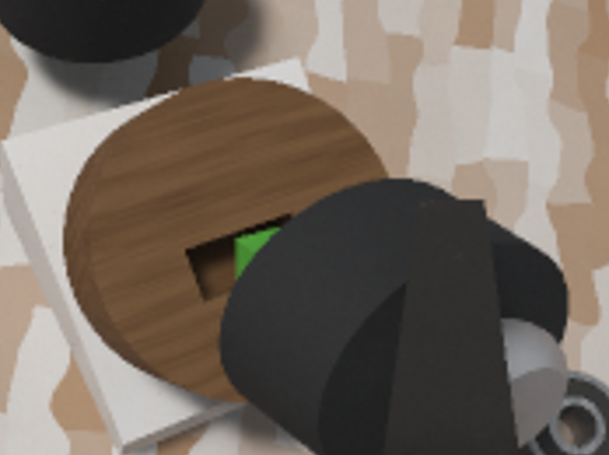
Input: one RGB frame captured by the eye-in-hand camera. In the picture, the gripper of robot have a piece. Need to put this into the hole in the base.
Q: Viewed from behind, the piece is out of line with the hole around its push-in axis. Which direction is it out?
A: Clockwise

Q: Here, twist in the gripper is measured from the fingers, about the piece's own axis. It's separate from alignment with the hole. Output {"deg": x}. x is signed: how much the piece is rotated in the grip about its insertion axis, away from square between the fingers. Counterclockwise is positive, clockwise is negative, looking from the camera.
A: {"deg": -8}

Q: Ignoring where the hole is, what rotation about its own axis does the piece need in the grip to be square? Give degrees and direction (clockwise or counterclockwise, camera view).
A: 8° counterclockwise

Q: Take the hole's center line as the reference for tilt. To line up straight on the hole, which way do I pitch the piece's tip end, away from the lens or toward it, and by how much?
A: Away from the lens, 17°

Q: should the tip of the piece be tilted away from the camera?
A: yes

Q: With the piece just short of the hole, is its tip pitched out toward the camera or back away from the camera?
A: Out toward the camera

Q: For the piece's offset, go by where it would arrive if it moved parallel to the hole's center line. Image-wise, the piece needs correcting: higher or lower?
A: Lower

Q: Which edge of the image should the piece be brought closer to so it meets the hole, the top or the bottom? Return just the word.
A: bottom

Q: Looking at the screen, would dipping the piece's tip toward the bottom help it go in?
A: Yes

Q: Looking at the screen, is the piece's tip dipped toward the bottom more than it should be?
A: No

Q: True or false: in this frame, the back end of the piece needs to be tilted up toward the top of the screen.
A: True
